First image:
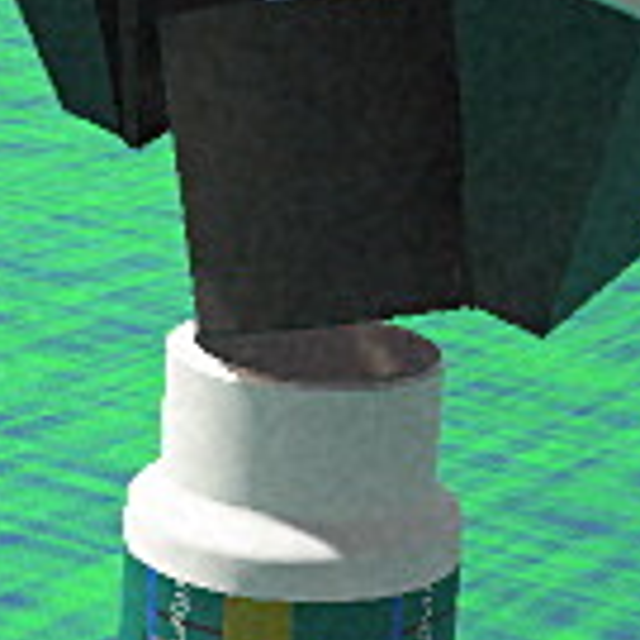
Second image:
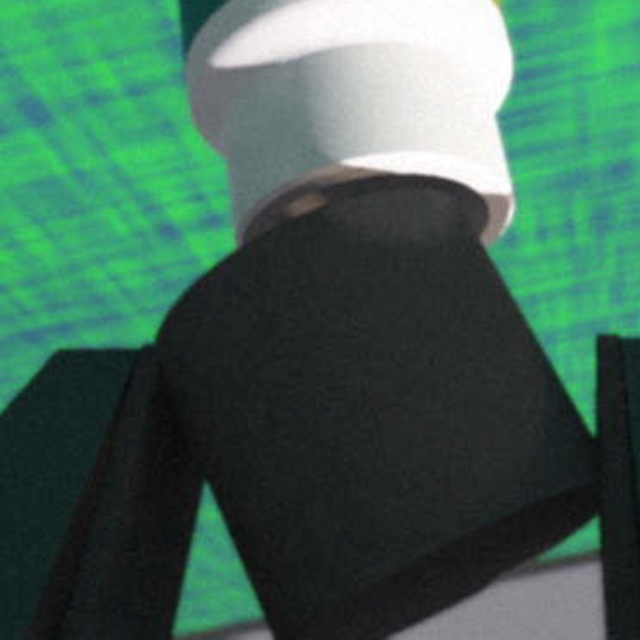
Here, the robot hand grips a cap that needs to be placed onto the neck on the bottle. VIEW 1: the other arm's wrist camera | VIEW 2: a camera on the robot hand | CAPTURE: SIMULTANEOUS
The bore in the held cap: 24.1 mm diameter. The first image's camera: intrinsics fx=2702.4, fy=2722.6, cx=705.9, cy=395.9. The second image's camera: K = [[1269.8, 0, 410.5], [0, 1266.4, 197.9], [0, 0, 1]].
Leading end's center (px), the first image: (365, 314)
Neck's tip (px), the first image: (308, 344)
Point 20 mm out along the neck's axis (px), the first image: (324, 110)
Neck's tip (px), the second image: (376, 233)
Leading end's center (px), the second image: (313, 288)
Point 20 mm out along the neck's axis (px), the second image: (416, 464)
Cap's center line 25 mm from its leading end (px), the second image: (454, 570)
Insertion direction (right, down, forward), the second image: [-0.16, -0.86, 0.49]
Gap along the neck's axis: 4.1 mm
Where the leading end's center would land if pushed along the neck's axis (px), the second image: (306, 244)
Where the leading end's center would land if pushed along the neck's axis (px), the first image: (361, 361)

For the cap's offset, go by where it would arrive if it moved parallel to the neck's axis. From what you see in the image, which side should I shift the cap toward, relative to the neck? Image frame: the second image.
The right

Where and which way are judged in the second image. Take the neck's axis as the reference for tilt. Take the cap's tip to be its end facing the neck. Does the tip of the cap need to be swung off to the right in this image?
Yes.

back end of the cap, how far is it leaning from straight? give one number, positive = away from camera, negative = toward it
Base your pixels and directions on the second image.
+3°

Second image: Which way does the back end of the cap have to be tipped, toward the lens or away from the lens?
Toward the lens

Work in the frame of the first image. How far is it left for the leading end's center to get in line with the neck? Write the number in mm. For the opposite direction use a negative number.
4.5

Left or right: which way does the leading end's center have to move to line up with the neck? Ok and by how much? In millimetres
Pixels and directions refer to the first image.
Left, 4.5 mm

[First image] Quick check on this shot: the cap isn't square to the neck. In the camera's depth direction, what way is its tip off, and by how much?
Toward the camera, 13°
